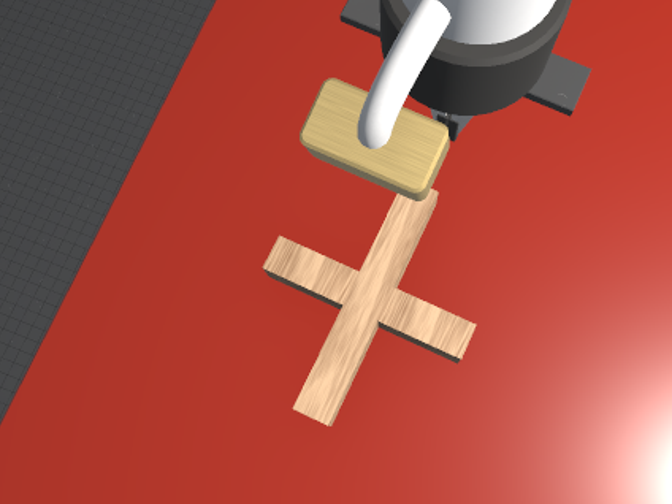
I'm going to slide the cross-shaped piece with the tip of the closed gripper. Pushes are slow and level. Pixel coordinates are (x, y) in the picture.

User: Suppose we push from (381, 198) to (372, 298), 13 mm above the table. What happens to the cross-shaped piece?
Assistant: It slides, and turns clockwise by about 10° (seen from above).
